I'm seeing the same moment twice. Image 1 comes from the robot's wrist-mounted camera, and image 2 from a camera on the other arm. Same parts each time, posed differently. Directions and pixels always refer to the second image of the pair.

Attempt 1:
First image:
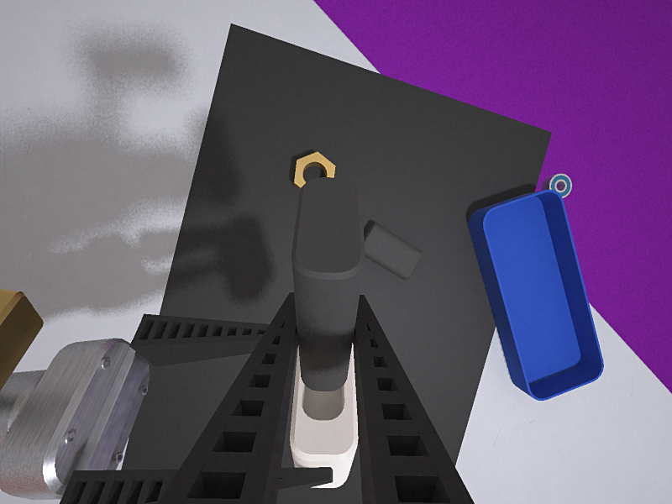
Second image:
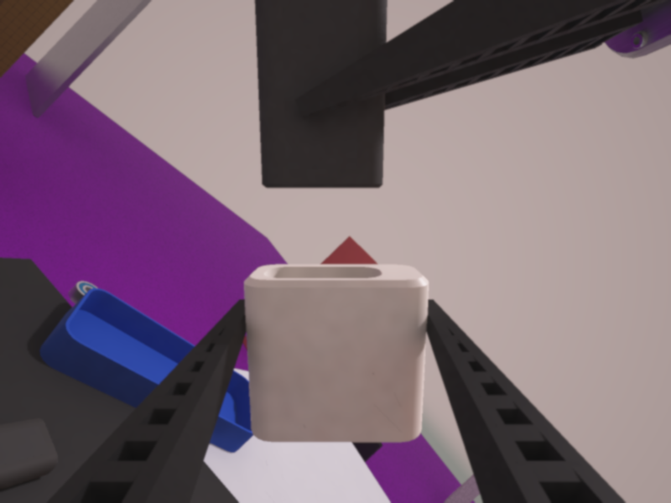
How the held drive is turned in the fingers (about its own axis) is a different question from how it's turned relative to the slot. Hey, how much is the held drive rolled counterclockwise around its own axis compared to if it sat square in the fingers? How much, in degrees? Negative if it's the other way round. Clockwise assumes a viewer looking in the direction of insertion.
0.0
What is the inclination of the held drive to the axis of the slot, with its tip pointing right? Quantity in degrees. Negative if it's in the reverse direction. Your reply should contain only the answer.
0.0
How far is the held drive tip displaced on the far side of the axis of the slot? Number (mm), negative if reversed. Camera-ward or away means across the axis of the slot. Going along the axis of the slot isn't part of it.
0.0
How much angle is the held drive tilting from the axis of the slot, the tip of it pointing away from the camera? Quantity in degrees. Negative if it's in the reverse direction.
0.0
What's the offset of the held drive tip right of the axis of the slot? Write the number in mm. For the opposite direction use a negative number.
0.0

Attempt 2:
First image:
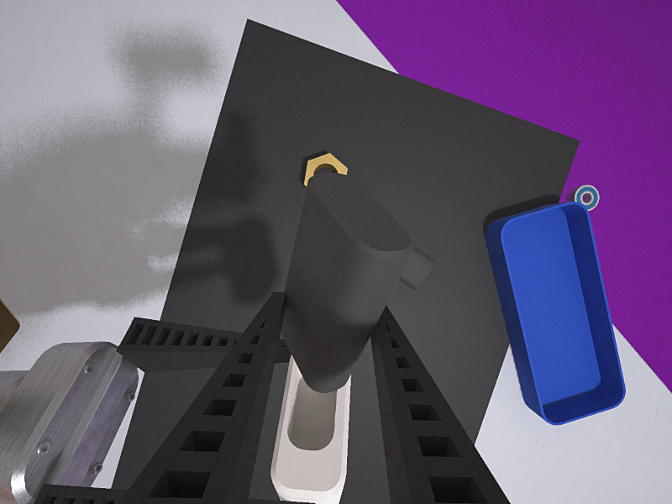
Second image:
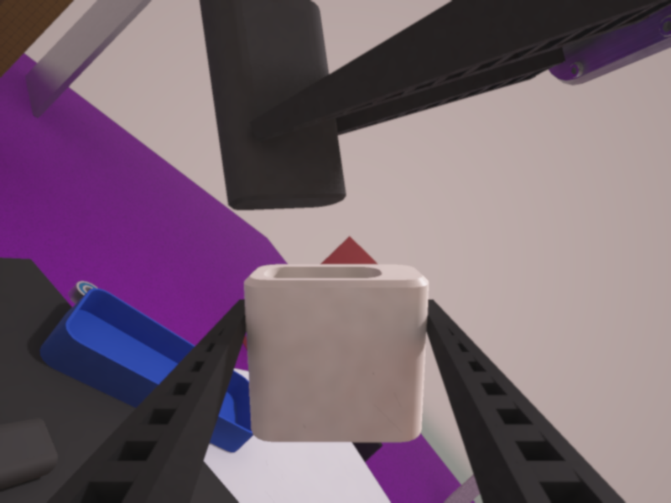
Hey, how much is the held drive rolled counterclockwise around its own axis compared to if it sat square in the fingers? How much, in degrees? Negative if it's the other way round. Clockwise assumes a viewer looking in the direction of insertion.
29.4
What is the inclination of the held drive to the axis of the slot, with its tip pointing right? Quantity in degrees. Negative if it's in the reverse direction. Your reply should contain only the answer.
7.2
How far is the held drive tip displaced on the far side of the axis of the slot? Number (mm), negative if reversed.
-1.4
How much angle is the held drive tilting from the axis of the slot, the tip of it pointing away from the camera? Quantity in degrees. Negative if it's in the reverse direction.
-12.0
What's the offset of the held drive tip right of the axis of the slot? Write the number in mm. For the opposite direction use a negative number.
-9.8

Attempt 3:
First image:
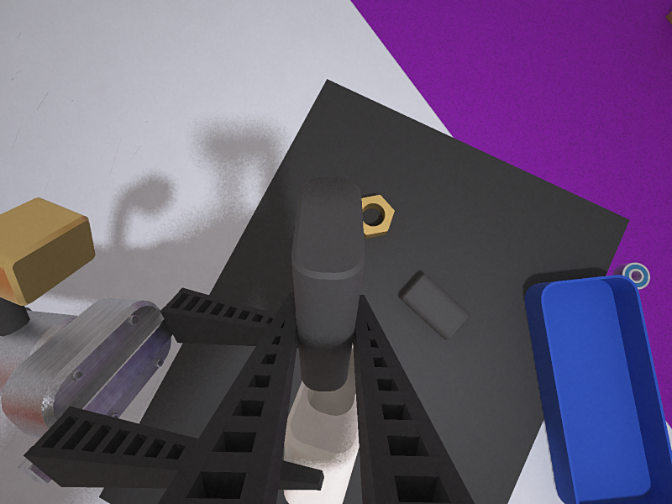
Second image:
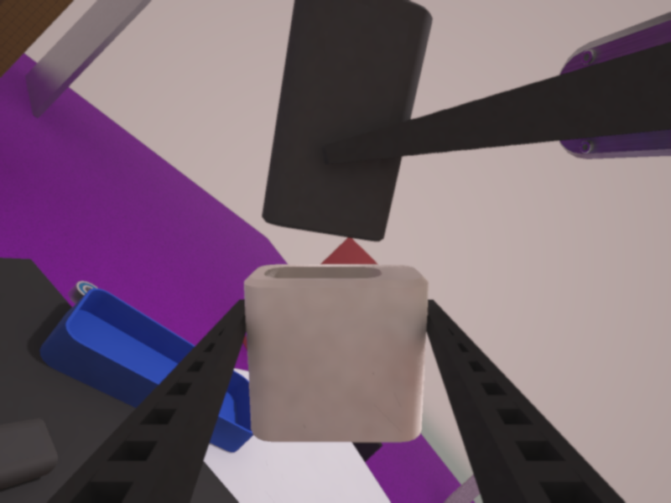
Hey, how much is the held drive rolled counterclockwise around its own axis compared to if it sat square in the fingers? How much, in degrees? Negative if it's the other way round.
0.0
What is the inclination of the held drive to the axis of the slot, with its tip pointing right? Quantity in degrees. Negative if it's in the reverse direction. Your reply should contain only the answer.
-11.0
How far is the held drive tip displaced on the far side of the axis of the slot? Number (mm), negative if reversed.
-6.4
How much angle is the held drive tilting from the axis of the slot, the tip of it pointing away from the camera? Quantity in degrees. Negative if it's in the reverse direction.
1.0
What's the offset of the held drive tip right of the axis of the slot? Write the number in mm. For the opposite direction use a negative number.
0.1

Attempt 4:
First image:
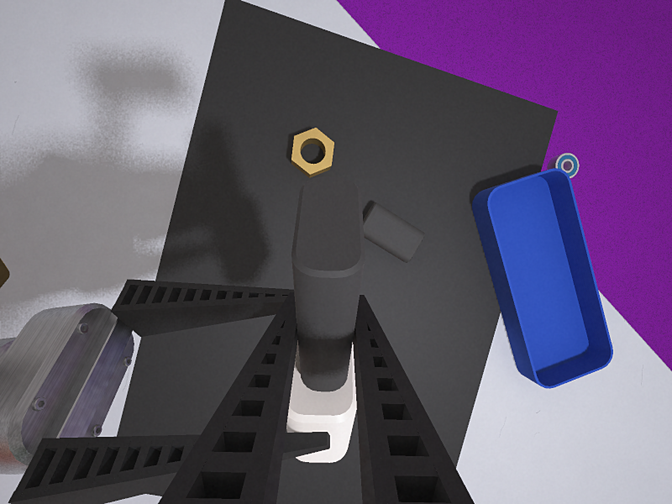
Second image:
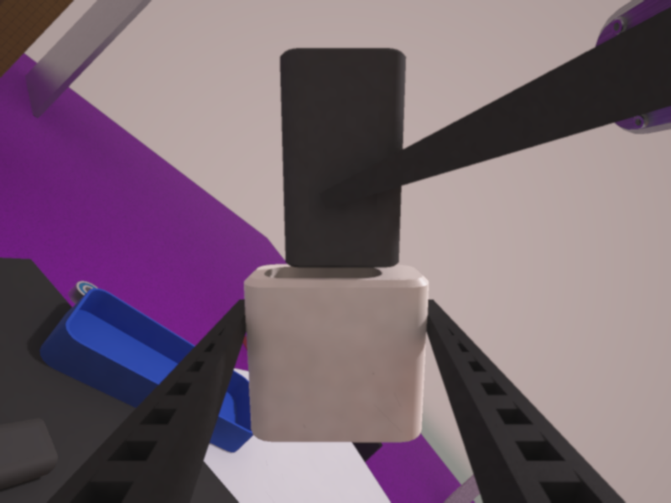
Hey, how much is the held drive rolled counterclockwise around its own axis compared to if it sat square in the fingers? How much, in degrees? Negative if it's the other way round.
0.0
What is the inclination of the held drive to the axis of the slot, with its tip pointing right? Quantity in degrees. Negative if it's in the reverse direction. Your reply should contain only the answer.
0.0
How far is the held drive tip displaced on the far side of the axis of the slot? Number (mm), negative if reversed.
1.9
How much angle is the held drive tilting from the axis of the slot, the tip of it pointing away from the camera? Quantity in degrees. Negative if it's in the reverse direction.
0.0
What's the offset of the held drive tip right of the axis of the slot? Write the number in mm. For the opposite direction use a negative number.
6.0
